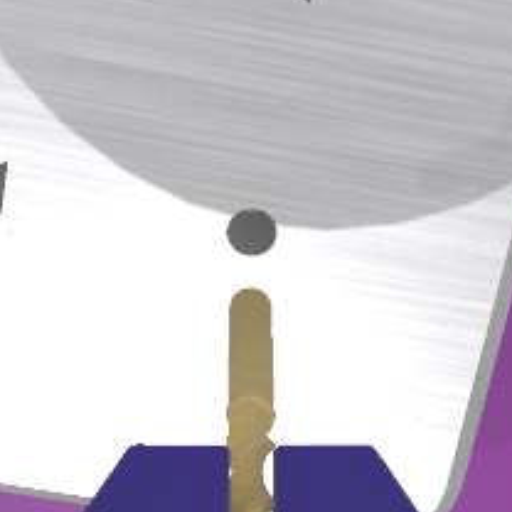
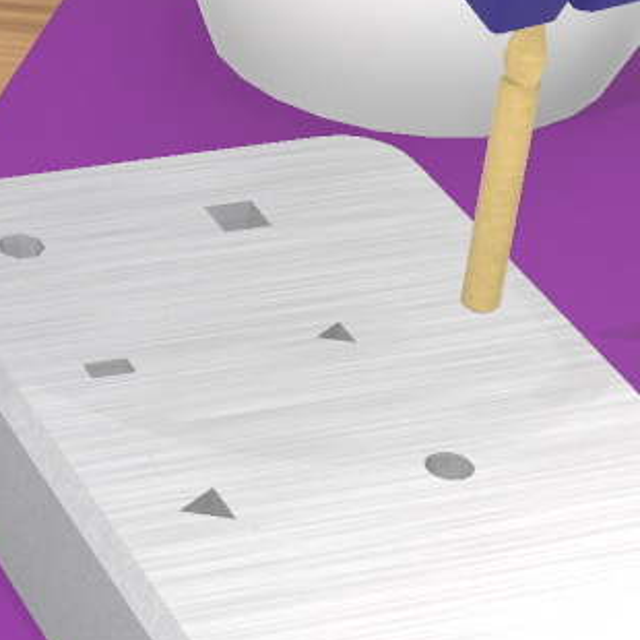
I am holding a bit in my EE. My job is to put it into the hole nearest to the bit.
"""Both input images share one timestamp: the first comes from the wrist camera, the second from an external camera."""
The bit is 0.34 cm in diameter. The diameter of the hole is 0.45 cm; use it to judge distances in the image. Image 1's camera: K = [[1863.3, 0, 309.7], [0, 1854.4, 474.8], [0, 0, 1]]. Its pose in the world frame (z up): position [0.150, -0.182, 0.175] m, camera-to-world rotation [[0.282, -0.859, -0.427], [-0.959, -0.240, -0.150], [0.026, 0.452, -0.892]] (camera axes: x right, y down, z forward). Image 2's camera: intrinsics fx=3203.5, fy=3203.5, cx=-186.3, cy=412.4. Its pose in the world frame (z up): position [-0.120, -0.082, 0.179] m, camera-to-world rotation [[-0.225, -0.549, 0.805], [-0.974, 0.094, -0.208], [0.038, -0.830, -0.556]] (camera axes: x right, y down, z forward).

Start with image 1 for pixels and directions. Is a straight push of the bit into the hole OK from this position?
Yes. It's lined up and straight, so slide it straight in.
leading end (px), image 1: (250, 305)
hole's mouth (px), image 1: (251, 232)
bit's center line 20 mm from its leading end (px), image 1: (251, 408)
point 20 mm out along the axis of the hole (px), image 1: (251, 316)
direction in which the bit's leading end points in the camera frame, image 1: [-0.03, -0.45, 0.89]
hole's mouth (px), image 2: (449, 466)
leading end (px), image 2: (479, 304)
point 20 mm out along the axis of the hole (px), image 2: (483, 275)
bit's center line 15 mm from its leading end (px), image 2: (507, 152)
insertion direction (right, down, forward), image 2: [-0.04, 0.83, 0.56]
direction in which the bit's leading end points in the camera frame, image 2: [-0.04, 0.83, 0.55]
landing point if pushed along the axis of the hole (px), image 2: (449, 467)
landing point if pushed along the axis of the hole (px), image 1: (250, 234)
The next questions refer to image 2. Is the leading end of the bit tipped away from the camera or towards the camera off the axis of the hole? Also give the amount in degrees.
0 degrees
